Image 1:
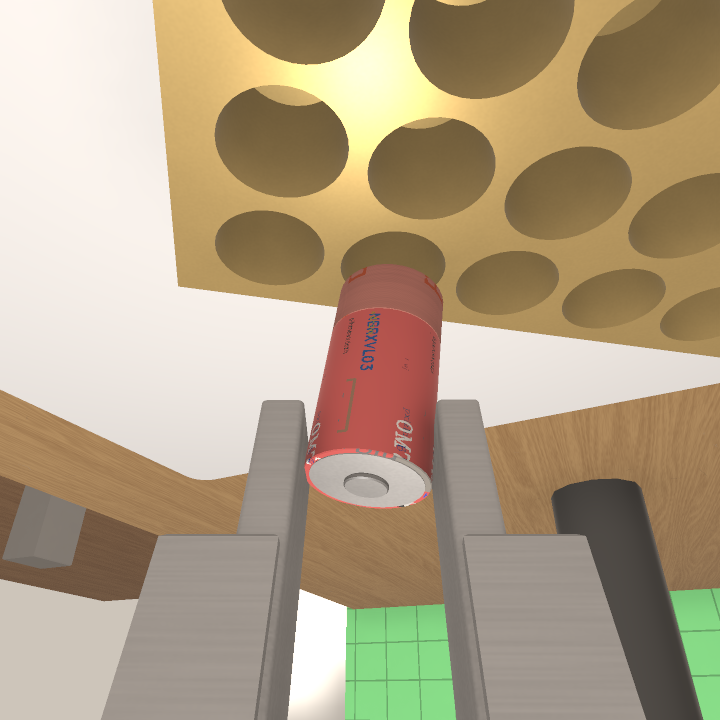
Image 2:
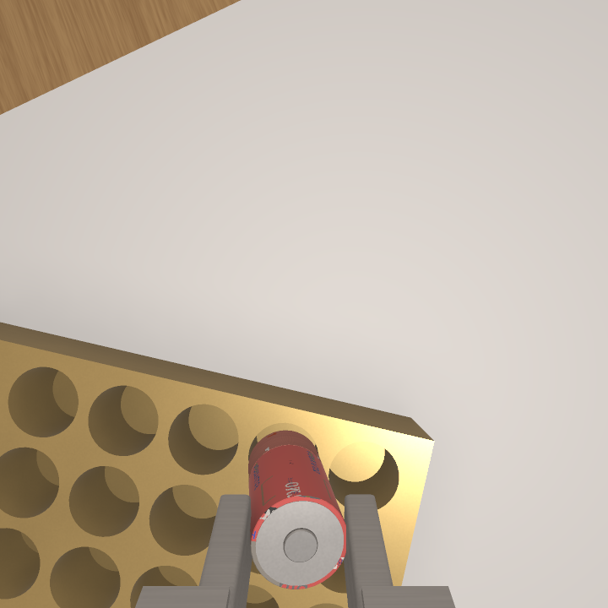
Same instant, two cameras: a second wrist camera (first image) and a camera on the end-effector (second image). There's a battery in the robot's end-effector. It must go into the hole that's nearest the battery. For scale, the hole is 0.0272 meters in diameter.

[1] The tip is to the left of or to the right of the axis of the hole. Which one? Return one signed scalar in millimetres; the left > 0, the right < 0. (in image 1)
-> 1
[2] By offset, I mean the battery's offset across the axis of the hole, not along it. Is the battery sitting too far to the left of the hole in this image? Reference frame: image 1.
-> Yes
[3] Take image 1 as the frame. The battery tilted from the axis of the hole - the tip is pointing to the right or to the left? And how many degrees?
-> 7° right
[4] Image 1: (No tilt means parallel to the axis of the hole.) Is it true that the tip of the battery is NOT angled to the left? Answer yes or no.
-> yes
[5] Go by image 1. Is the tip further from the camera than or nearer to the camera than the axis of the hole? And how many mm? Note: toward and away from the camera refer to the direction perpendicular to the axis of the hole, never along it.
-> 1 mm further
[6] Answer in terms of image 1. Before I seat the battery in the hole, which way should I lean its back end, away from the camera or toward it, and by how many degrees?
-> Away from the camera, by 6 degrees.
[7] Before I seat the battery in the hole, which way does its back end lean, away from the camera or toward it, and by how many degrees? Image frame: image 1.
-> Toward the camera, by 6 degrees.
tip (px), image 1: (391, 301)
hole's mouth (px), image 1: (392, 268)
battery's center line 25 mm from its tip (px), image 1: (380, 381)
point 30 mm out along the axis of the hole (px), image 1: (396, 367)
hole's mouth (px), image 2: (283, 458)
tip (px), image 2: (284, 464)
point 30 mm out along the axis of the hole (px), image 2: (279, 486)
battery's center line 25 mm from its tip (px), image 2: (290, 497)
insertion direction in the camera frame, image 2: [0.00, 0.01, 1.00]
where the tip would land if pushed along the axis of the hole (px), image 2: (285, 456)
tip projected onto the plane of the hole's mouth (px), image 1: (390, 270)
